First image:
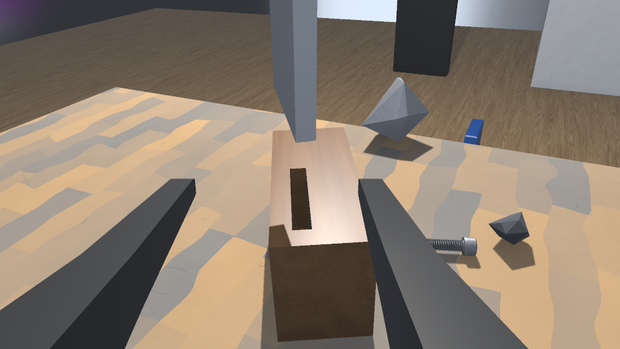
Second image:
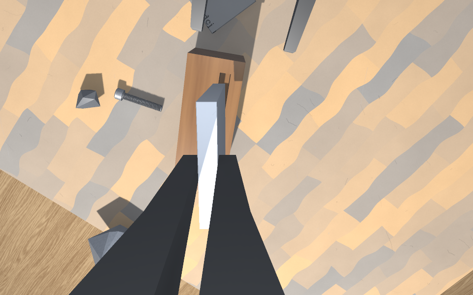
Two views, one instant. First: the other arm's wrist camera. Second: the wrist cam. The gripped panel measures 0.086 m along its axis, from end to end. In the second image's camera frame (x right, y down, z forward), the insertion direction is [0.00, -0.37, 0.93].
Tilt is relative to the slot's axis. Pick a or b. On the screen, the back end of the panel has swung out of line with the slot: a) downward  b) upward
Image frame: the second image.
b

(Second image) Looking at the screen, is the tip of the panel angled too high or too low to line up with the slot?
Too low

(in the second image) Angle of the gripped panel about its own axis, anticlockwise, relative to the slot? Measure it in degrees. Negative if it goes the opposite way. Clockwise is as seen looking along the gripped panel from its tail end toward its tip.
9
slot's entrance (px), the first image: (299, 195)
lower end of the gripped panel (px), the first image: (292, 110)
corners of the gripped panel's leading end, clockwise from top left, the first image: (273, 86), (290, 84), (316, 140), (295, 143)
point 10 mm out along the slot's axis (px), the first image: (298, 174)
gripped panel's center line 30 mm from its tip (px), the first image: (290, 30)
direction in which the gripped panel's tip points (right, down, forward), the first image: [0.00, 0.81, 0.58]
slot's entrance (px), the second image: (220, 107)
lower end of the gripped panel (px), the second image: (219, 123)
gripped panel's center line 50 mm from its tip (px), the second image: (214, 143)
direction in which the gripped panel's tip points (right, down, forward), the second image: [0.01, -0.27, 0.96]
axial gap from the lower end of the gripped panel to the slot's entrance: 37.7 mm
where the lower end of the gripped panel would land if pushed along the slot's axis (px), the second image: (221, 108)
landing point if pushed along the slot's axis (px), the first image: (297, 195)

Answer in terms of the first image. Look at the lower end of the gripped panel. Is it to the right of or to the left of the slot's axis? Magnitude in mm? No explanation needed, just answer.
left, 1.0 mm
